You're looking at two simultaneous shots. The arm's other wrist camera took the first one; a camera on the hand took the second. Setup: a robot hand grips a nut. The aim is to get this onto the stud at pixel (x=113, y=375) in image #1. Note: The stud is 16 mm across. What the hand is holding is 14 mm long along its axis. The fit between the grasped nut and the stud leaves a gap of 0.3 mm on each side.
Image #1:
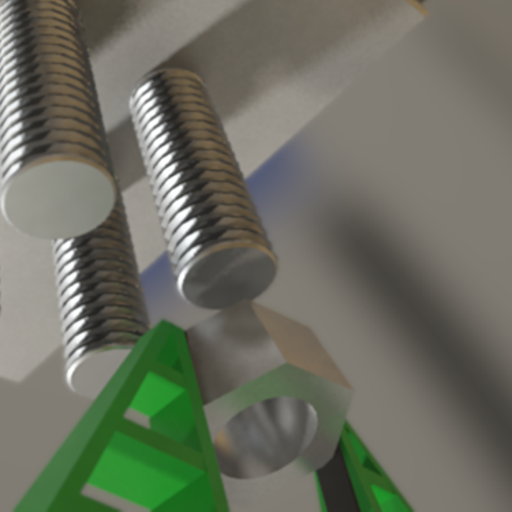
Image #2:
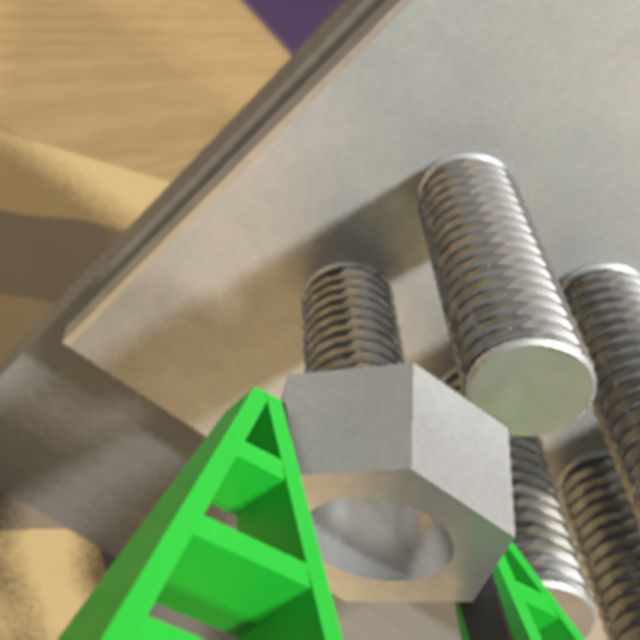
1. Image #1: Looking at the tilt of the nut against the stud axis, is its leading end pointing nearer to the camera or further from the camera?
further
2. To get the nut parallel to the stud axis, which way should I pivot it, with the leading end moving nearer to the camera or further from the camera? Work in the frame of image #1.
nearer
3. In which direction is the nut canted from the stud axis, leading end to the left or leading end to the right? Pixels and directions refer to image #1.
left
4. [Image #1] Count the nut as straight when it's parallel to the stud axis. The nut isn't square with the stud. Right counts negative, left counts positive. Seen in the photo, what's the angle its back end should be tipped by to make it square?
9°
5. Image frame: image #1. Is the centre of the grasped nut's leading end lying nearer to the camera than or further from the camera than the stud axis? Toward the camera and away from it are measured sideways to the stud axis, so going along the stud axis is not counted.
nearer
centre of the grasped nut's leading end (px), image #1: [227, 369]
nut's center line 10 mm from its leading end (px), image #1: [254, 419]
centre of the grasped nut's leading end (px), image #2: [381, 434]
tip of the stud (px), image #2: [531, 391]
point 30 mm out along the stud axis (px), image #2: [606, 618]
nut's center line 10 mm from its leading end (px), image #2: [377, 511]
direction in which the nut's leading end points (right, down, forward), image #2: [0.21, -0.60, 0.77]
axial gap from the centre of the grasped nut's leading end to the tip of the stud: 4.1 mm
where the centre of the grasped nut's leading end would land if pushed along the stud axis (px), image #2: [378, 410]
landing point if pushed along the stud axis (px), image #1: [221, 347]
